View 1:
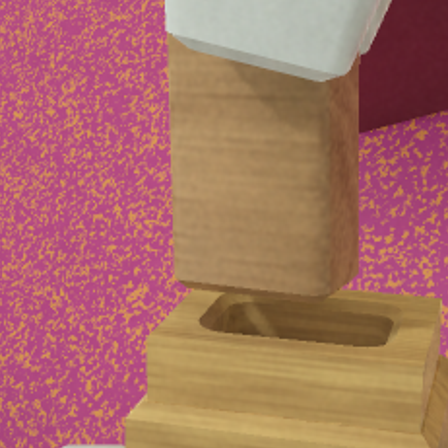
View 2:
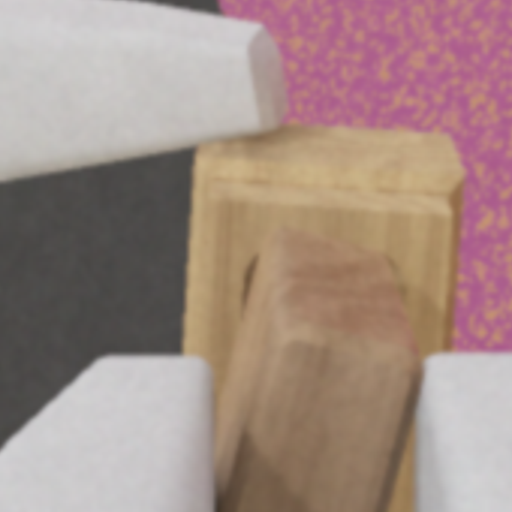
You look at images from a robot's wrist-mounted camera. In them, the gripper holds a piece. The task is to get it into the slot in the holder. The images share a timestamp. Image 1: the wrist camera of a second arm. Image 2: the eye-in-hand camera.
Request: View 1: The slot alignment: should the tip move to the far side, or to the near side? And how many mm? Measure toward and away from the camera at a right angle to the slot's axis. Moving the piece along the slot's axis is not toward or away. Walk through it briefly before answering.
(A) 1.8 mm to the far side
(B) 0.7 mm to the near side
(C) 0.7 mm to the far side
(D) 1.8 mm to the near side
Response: View 1: tip at (266, 284), slot at (302, 316)
View 2: tip at (304, 335), slot at (319, 364)
Let g be the gap along the axis, d the offset away from view 1's camera, and s the offset to the right in view 1
s ≈ -3.4 mm
In view 1 it looks 2.8 mm out along the axis: 0.94 g + 0.34 d + 0.01 s = 2.8
In view 2 it looks -1.1 mm across the axis (right is positive): 0.99 d + 0.12 s = -1.1
Solving: g = 3.3 mm, d = -0.7 mm
So: C

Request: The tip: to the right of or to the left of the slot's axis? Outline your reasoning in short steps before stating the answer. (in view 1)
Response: Tip at (266, 284), slot at (302, 316)
Gap along the axis ≈ 3.2 mm
Pushed straight in, it lands at (266, 318)
Its miss has a component of 36.9 px left
Scale that way ≈ 10.88 px/mm
Offset = 36.9 / 10.88 = 3.4 mm
So: Left

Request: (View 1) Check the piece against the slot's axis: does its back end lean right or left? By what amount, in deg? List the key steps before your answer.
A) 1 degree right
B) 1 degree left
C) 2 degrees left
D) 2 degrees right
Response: Tip at (266, 284)
10 mm back along its center line: (265, 175)
If it were straight, that would be at (269, 176)
The difference has a component of 3.9 px left
At about 11.21 px/mm, that's 3.9 / 11.21 = 0.3 mm
Its back end leans asin(0.3 / 10) = 2° that way, so its tip points right
So: C

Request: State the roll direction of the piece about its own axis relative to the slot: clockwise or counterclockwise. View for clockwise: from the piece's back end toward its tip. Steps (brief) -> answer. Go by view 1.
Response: Across its tip, its midline runs from (201, 276) to (335, 292)
Matched to the slot, that would run from (195, 280) to (339, 288)
So it's rolled about 12° clockwise
So: Clockwise
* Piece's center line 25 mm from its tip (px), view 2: (318, 454)
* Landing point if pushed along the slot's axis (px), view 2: (304, 321)

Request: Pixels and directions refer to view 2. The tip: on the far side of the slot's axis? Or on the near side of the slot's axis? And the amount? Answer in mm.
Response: Near side, 3.3 mm

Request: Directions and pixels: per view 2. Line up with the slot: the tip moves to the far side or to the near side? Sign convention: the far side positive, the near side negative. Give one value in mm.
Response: 3.3

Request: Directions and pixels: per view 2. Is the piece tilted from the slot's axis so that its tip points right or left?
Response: Left

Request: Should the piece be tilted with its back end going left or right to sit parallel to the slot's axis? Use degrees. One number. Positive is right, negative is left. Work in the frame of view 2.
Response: -2
